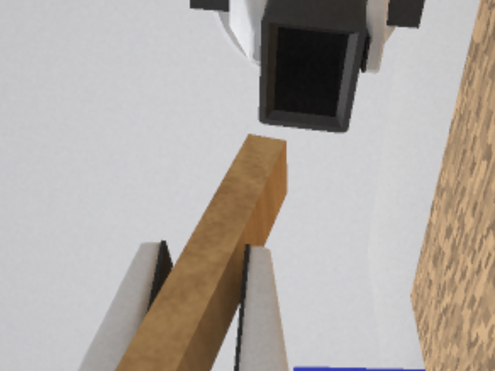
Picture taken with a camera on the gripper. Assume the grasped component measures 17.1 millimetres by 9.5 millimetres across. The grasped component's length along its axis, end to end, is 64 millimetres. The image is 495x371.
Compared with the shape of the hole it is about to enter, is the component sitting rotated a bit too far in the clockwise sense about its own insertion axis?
No
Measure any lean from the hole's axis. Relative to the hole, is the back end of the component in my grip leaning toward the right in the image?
No
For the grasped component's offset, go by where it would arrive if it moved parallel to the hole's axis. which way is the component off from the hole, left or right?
left
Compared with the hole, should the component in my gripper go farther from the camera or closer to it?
It should go closer to the camera.
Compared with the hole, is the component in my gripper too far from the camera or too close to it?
It's too far from the camera.
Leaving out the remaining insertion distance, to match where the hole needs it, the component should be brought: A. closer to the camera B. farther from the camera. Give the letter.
A
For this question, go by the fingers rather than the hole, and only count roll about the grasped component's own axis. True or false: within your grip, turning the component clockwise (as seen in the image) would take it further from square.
False
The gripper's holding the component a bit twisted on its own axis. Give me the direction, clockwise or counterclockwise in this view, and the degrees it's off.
Counterclockwise, 3.5°
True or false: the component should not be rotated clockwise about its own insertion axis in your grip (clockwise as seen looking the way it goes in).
False
